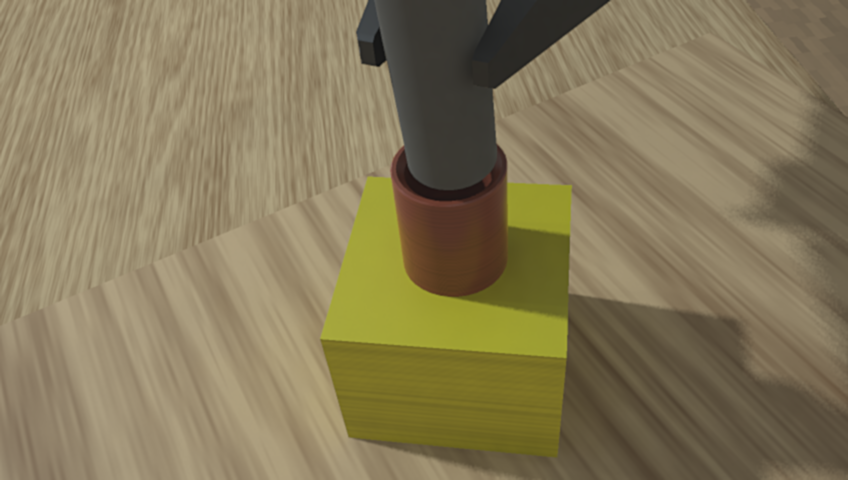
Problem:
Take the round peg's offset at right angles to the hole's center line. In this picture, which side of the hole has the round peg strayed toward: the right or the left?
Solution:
It has strayed toward the right.
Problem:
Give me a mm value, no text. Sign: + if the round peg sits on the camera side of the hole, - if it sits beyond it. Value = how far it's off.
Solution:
1.6
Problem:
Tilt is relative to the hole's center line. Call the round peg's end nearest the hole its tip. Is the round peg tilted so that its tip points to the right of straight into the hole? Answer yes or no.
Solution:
yes
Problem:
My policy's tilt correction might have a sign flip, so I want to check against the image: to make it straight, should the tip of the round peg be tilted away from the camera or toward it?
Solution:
The tip should be tilted toward the camera.
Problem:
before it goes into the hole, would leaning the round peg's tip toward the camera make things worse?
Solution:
no
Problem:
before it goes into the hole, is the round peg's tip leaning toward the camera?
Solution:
no
